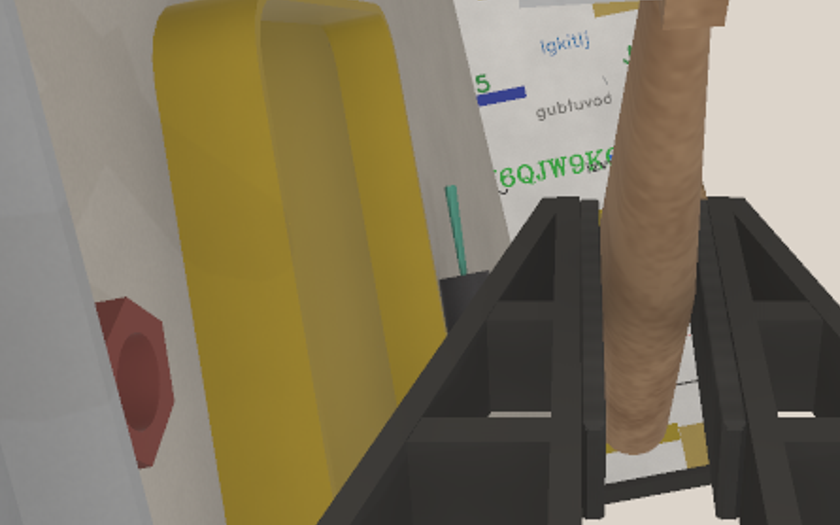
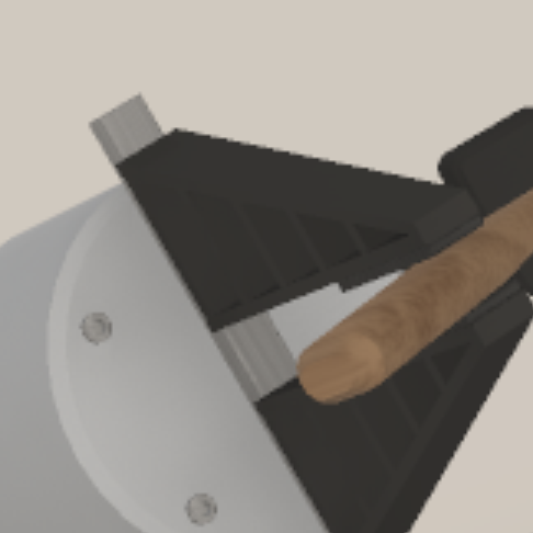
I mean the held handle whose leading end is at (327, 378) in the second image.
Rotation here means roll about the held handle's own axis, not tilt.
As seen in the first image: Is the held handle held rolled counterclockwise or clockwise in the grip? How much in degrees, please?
Counterclockwise, 5°

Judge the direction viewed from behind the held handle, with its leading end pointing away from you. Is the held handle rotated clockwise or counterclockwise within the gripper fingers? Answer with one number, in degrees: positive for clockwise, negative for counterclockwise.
-5

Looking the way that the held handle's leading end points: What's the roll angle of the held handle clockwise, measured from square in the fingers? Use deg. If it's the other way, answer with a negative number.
-5

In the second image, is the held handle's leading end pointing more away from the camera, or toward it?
Toward
